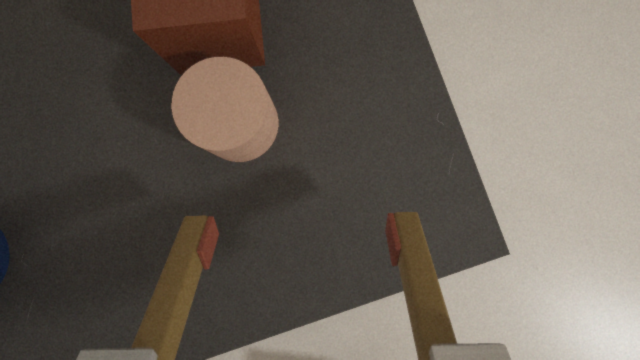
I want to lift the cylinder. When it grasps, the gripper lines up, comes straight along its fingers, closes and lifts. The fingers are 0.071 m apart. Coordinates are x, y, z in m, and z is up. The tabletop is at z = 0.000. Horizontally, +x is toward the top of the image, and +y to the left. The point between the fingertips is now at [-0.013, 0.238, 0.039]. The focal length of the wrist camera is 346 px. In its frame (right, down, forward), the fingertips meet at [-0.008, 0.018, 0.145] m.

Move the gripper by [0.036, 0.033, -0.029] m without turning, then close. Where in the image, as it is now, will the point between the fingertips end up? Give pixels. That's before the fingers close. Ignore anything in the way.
[241, 149]

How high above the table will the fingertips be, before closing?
0.010 m

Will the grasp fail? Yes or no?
Yes
